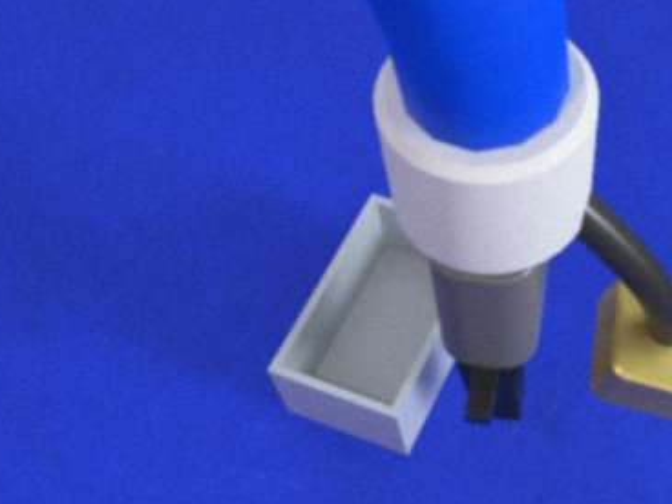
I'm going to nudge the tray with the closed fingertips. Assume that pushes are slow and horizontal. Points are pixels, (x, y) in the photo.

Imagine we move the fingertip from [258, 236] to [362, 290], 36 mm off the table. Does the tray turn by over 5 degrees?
No.

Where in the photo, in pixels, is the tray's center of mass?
[390, 326]
